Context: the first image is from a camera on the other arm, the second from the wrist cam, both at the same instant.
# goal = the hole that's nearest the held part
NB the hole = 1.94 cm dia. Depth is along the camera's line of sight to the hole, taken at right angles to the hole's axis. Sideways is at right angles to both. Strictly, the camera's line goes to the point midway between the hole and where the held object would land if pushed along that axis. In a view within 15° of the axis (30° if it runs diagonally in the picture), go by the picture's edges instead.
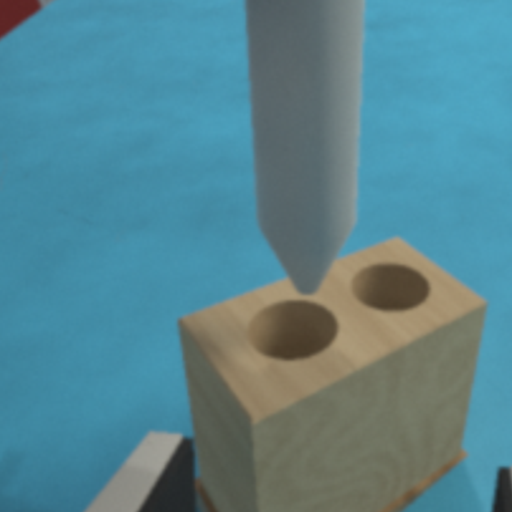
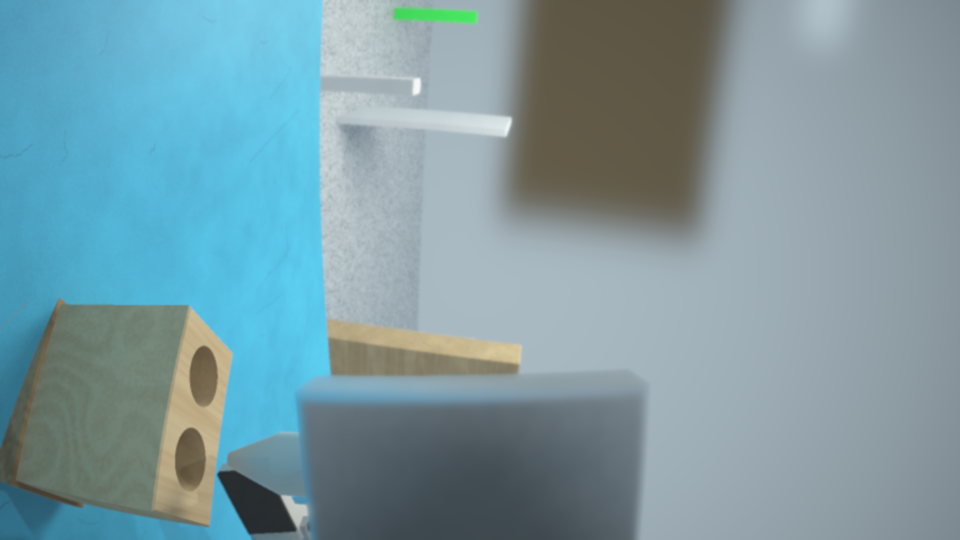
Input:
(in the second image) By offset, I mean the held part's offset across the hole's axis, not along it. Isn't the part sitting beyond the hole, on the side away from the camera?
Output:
Yes
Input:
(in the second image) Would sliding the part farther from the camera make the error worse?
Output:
Yes
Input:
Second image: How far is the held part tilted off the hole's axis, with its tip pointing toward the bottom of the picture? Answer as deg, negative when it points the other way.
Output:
0
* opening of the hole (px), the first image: [293, 328]
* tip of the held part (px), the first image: [307, 288]
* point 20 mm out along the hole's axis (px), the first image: [291, 251]
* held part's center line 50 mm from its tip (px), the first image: [305, 45]
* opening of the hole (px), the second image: [191, 459]
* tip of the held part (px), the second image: [230, 459]
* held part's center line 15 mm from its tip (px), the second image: [276, 463]
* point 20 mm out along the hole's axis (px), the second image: [250, 465]
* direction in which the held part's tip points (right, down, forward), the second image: [-1.00, 0.02, -0.02]
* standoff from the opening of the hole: 11.9 mm
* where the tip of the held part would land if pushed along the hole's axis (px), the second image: [196, 456]
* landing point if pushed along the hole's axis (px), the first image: [307, 332]
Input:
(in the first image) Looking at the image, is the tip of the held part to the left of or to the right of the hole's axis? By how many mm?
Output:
right, 3.0 mm
